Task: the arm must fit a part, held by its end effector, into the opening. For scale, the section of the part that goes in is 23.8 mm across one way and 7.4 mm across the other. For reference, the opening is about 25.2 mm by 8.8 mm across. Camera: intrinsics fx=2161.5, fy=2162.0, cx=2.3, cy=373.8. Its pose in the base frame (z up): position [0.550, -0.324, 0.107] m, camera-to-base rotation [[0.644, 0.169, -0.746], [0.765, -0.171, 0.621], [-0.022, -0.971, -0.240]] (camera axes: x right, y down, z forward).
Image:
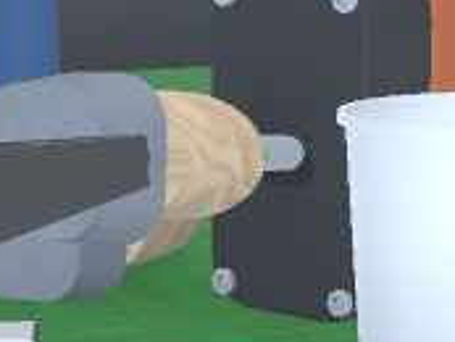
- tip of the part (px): [259, 151]
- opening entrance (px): [269, 164]
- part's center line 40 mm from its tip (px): [159, 156]
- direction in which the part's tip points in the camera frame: [0.62, -0.10, 0.78]
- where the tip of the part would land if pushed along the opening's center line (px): [267, 150]
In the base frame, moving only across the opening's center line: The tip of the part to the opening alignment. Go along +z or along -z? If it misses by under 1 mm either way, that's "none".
-z
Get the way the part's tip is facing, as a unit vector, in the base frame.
[-0.20, 0.98, -0.10]
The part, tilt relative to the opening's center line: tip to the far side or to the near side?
far side
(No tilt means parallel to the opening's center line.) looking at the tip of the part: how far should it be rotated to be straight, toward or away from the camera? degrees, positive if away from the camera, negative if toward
-12°
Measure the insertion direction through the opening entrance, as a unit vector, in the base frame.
[0.00, 1.00, 0.00]
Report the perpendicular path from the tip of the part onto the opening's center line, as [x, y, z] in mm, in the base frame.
[0.6, 0.0, -3.1]
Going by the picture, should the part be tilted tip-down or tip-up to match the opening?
tip-up
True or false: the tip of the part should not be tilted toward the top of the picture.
False
